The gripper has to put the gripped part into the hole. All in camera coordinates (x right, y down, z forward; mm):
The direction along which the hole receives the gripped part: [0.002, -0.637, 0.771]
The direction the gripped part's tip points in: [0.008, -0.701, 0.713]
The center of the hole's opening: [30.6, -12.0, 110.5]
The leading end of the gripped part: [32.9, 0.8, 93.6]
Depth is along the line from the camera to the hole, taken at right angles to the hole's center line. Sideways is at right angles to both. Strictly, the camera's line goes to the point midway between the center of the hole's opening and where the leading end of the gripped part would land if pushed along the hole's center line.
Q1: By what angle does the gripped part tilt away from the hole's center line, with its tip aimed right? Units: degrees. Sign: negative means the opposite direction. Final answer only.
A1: 3
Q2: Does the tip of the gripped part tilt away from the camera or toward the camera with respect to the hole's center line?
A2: Toward
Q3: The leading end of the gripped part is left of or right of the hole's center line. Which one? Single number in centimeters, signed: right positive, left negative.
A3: 0.24
